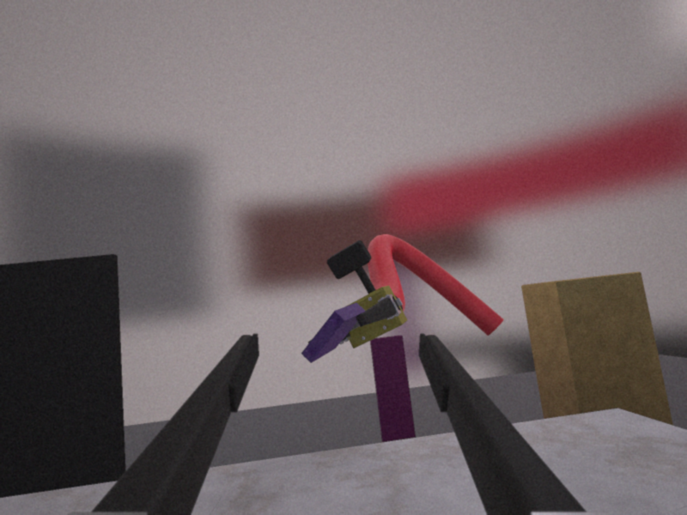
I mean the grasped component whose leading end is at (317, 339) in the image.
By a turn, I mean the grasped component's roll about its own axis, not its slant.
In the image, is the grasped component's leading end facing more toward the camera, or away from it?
Toward
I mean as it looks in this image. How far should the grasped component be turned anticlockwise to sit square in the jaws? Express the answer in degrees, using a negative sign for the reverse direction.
-22
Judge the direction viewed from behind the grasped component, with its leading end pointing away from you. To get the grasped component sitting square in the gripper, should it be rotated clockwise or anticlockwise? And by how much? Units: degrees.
Anticlockwise, 22°
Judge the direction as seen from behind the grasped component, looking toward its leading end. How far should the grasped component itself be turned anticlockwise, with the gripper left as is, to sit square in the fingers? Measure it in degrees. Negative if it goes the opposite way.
22
